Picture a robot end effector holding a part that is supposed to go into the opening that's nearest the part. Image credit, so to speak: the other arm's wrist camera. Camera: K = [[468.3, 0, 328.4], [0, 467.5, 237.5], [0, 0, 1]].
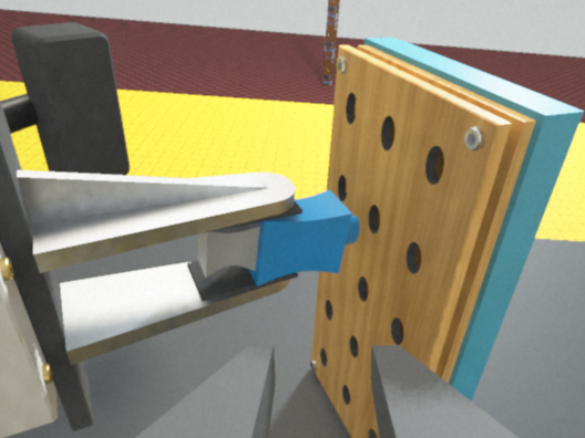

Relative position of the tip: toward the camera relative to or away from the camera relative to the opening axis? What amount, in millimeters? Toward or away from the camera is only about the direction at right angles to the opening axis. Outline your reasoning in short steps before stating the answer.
Tip at (354, 229), opening at (374, 219)
Gap along the axis ≈ 9.1 mm
Pushed straight in, it lands at (376, 225)
Its miss has a component of 1.7 px toward the camera
Scale that way ≈ 1.42 px/mm
Offset = 1.7 / 1.42 = 1.2 mm
So: Toward, 1.2 mm
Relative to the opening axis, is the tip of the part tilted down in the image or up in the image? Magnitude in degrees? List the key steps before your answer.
Tip at (354, 229)
50 mm back along its center line: (207, 245)
If it were straight, that would be at (207, 257)
The difference has a component of 12.3 px up in the image
At about 3.37 px/mm, that's 12.3 / 3.37 = 3.6 mm
Its back end leans asin(3.6 / 50) = 4° that way, so its tip points down in the image
So: Down, 4°
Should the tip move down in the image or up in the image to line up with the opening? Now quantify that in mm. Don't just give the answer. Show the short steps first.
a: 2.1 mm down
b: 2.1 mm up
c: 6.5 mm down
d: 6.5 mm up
Tip at (354, 229), opening at (374, 219)
Gap along the axis ≈ 9.1 mm
Pushed straight in, it lands at (376, 225)
Its miss has a component of 6.1 px down in the image
Scale that way ≈ 2.84 px/mm
Offset = 6.1 / 2.84 = 2.1 mm
So: b
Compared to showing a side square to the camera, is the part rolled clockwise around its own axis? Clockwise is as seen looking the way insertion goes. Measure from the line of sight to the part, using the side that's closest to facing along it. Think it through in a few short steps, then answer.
Across its tip, its midline runs from (351, 241) to (357, 217)
Square to the camera, that would run from (355, 244) to (352, 215)
So it's rolled about 35° clockwise
So: Yes
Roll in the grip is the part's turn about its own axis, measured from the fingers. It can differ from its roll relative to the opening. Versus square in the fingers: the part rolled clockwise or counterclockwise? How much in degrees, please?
Counterclockwise, 1°
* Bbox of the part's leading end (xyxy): [348, 216, 359, 242]
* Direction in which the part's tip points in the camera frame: [0.89, -0.10, 0.45]
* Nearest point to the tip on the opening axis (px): (351, 223)
